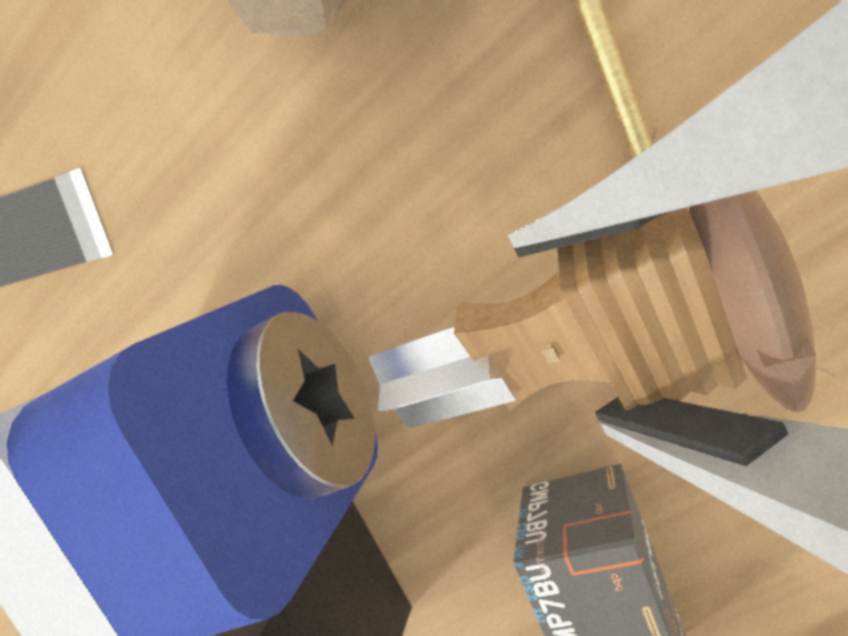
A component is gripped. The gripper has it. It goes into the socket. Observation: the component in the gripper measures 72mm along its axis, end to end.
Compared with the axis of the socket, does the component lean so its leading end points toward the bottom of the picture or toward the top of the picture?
up
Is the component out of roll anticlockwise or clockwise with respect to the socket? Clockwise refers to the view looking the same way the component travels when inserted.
anticlockwise
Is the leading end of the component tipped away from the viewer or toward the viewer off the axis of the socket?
away
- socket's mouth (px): (323, 394)
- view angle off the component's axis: 59 deg
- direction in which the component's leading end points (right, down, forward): [-0.85, 0.31, 0.43]
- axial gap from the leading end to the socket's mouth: 16.1 mm
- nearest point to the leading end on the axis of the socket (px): (385, 367)
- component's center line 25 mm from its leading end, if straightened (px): (501, 339)
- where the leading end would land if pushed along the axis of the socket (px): (331, 412)
